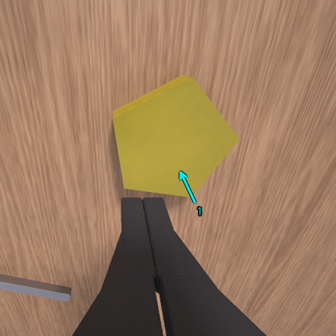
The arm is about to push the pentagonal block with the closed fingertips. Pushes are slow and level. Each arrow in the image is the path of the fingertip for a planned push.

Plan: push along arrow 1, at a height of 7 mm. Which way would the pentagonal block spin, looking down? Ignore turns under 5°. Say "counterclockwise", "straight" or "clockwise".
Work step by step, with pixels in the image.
The push goes from (194, 202) to (180, 172).
In the image, it goes mostly up.
The center of mass is at (167, 143).
The push's line passes through the center of mass.
Pushing up, through the center of mass, slides it with almost no turn.
Answer: straight
